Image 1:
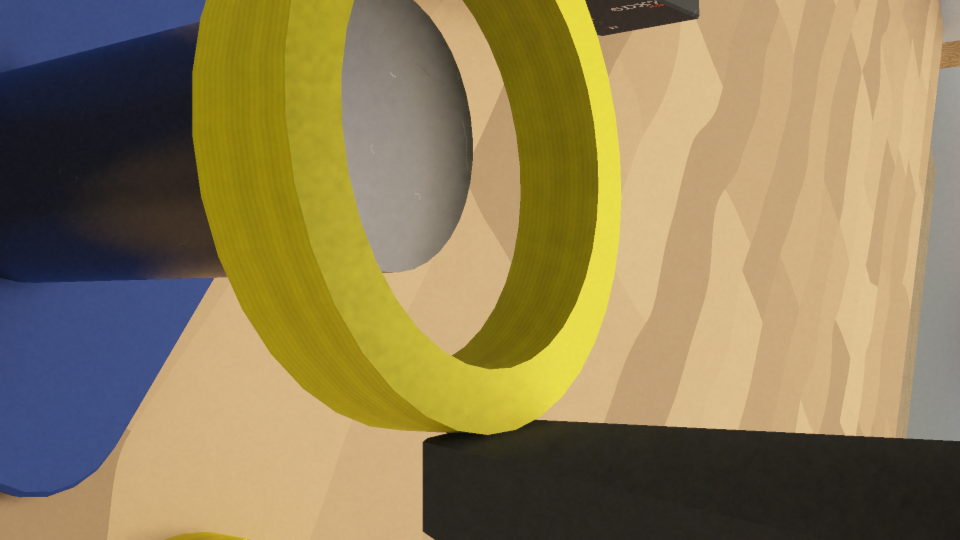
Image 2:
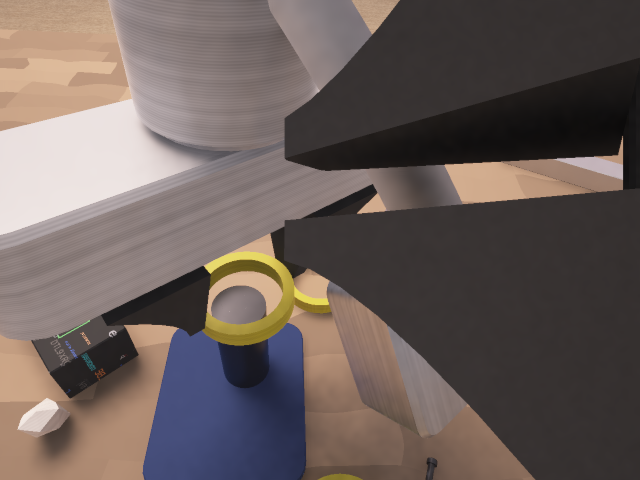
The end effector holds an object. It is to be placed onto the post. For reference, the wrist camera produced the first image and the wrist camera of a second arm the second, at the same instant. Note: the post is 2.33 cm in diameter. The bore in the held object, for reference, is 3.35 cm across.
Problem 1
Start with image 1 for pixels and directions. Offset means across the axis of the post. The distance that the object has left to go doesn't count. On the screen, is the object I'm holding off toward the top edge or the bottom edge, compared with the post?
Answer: bottom
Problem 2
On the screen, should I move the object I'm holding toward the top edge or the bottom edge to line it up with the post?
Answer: top
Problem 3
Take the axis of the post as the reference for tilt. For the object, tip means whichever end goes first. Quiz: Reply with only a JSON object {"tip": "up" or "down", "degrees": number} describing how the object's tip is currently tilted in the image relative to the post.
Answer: {"tip": "down", "degrees": 2}
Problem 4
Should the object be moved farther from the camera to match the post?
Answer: Yes
